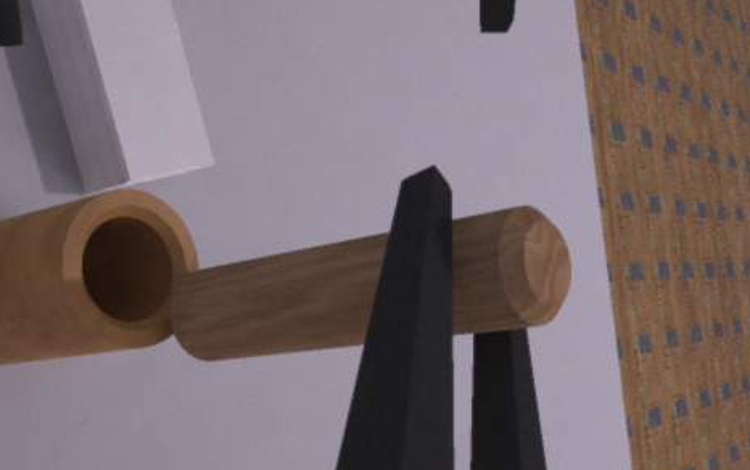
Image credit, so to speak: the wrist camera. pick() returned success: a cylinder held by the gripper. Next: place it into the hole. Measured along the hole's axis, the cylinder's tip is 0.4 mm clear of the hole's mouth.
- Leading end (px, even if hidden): (201,316)
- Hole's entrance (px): (135,267)
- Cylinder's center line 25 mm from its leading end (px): (317,298)
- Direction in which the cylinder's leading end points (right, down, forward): [-0.80, 0.15, 0.58]
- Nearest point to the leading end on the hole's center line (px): (137,267)
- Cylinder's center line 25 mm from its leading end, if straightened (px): (324,298)
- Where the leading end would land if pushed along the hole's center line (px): (199,316)

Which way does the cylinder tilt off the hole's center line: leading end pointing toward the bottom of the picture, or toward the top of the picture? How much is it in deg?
0°

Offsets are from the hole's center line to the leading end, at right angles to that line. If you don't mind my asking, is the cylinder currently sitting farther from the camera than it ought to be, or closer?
farther

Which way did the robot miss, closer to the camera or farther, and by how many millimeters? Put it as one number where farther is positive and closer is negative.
+9.9 mm

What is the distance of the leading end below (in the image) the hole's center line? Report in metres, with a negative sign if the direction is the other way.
0.0085

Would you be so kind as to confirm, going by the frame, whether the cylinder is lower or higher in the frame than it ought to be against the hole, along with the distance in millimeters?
Lower, 8.5 mm

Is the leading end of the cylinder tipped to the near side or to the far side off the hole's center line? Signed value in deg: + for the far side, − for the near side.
3

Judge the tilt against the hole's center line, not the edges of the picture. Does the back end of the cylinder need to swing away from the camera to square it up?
Yes
